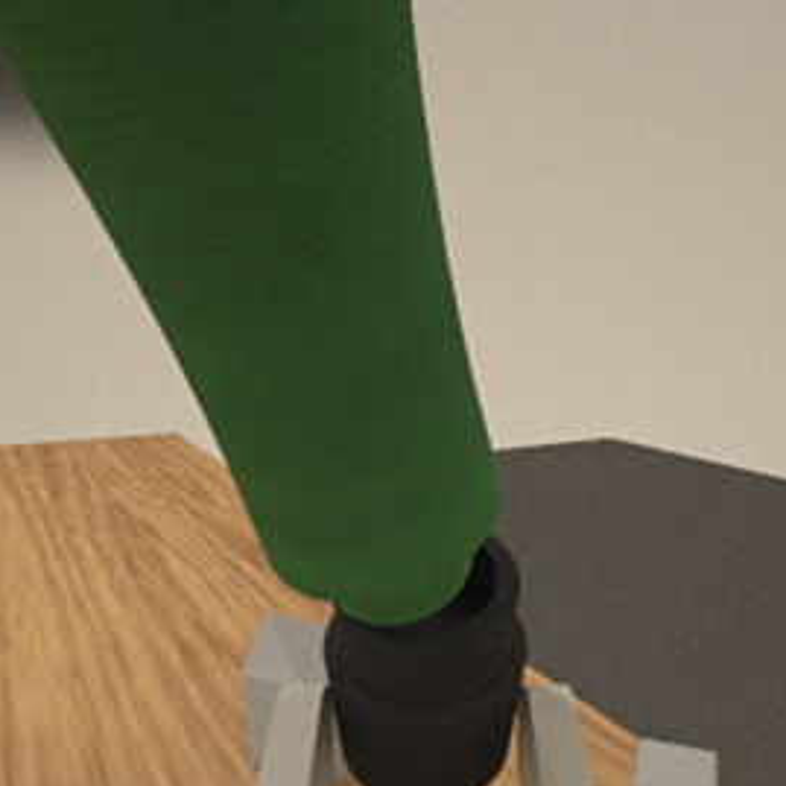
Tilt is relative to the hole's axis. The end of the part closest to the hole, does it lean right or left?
It leans right.

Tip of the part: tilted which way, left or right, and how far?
12° to the right

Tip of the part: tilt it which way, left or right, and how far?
12° to the left

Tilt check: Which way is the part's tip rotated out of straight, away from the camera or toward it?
The tip is rotated 2° away from the camera.

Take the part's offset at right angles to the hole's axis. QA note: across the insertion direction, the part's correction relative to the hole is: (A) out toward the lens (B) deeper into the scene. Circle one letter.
B

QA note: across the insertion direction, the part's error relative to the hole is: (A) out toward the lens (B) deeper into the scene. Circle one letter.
A

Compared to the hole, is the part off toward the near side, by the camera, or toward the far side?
Toward the near side, 1 mm.

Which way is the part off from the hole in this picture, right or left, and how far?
Left, 2 mm
